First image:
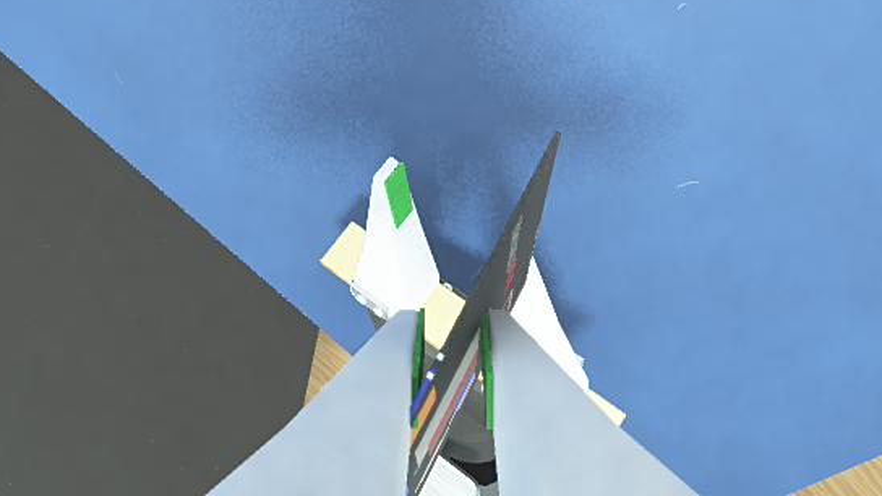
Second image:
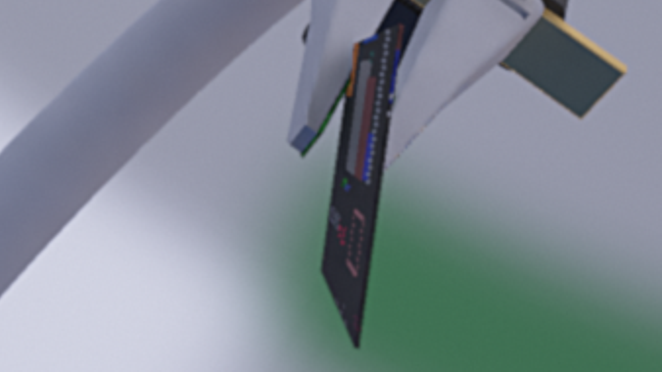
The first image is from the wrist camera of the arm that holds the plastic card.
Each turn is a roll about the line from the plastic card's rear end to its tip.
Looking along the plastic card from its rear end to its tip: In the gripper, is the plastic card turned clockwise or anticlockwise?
Clockwise

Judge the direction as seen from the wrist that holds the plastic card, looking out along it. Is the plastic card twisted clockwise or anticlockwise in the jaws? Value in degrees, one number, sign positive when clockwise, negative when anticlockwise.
28.3

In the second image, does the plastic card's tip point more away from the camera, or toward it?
Toward

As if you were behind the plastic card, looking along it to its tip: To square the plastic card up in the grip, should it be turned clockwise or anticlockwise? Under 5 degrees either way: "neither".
Anticlockwise

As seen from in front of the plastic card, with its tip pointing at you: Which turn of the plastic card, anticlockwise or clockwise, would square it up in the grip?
Clockwise
